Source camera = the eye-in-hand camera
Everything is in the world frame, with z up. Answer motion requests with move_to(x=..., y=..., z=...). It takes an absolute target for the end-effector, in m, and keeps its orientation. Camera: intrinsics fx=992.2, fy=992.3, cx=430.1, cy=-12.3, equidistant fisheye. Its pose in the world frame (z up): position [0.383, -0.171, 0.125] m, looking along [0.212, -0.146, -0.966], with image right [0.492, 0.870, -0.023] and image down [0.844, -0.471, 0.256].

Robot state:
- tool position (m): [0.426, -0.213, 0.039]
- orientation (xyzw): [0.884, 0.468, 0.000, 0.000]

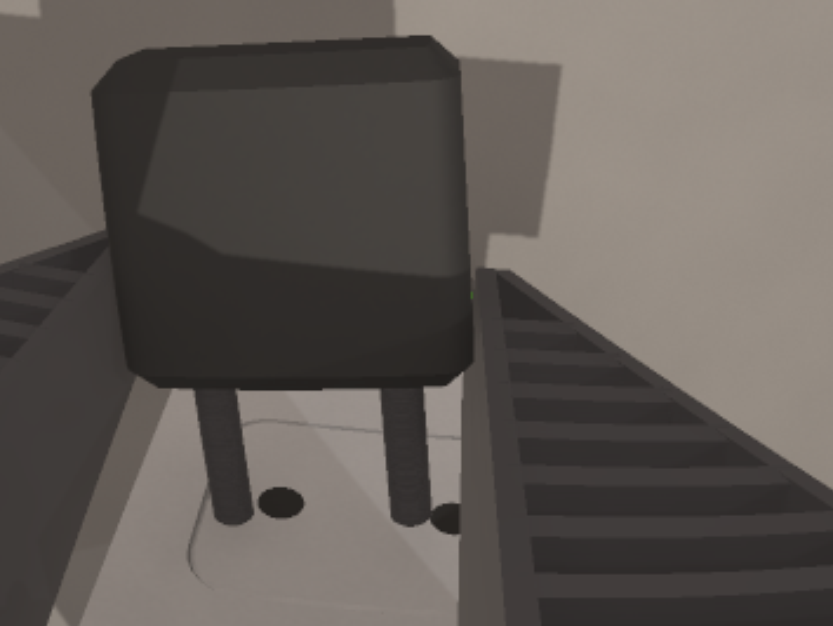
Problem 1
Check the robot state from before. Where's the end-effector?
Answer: [0.426, -0.213, 0.039]
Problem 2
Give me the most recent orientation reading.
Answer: [0.884, 0.468, 0.000, 0.000]
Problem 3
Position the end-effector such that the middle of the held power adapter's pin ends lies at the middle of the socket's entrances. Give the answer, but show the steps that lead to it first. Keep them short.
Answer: Now at [0.426, -0.213, 0.039]
Move by [0.004, 0.003, -0.004]
x: 0.426 + 0.004 = 0.430
y: -0.213 + 0.003 = -0.210
z: 0.039 - 0.004 = 0.035
So: move_to(x=0.430, y=-0.210, z=0.035)
